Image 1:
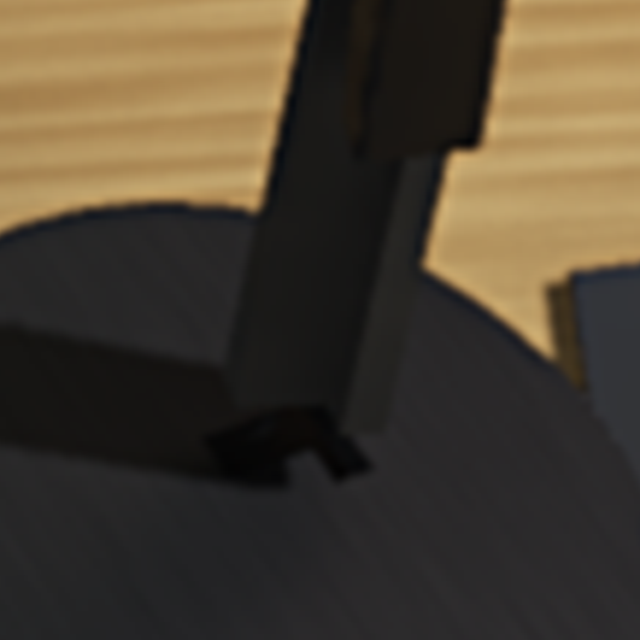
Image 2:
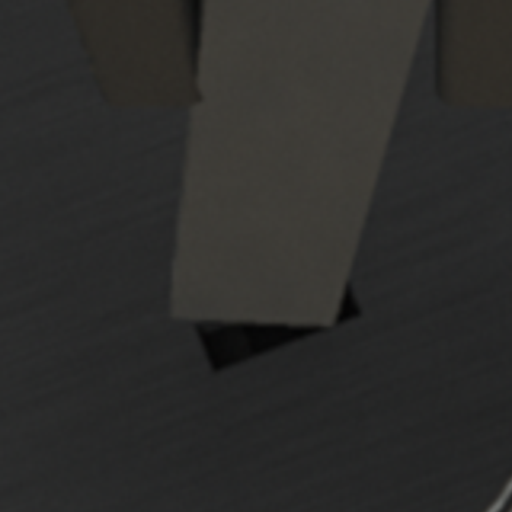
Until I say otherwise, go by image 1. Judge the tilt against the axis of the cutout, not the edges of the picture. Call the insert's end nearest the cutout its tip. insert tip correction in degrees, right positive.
-8
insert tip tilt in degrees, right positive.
8
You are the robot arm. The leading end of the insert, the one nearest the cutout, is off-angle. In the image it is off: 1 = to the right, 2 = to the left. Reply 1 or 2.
1
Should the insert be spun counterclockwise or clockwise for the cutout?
Counterclockwise
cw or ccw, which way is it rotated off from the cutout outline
cw
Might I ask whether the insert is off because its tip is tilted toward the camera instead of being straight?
Yes
